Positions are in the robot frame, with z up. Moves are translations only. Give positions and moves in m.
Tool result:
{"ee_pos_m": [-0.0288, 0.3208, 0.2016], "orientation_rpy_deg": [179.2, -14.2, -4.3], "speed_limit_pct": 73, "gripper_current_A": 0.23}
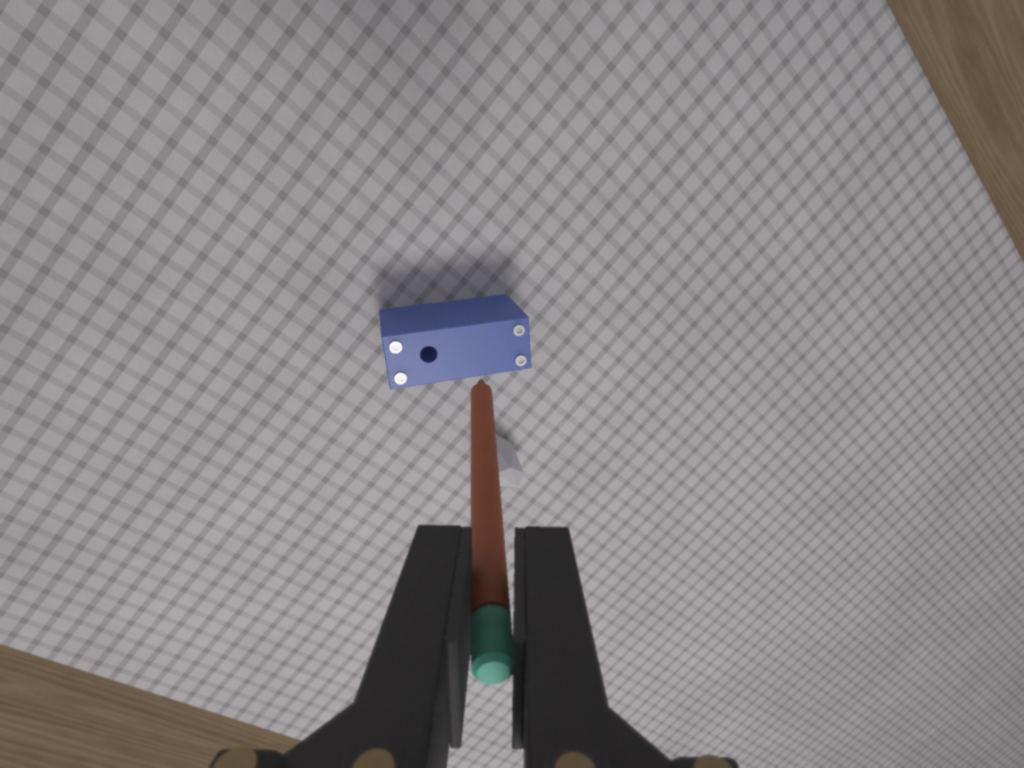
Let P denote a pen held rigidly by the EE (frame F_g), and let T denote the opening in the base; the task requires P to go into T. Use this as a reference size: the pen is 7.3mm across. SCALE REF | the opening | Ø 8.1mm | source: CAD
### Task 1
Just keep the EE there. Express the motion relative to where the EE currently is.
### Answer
[0.0000, 0.0000, 0.0000]
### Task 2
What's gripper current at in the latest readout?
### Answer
0.23 A
